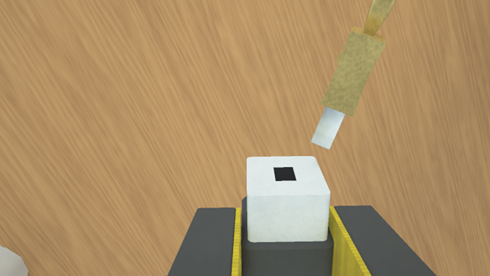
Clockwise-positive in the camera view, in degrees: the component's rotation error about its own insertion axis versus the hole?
18°
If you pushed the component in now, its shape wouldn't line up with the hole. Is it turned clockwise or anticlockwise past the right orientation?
It's turned clockwise past it.
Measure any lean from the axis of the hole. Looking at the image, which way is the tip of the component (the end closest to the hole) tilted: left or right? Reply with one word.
left
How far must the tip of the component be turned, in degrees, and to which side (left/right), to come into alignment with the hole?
19 degrees, right
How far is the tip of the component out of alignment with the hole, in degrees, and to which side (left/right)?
19 degrees, left
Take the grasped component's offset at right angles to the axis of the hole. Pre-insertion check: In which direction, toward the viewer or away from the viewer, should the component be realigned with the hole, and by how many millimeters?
Toward the viewer, 2.0 mm
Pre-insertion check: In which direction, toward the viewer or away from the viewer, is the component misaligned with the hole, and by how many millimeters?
Away from the viewer, 2.0 mm
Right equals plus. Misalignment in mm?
8.2 mm
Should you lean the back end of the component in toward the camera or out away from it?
away
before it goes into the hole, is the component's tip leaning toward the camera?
no
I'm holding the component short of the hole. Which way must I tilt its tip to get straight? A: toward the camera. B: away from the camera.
A
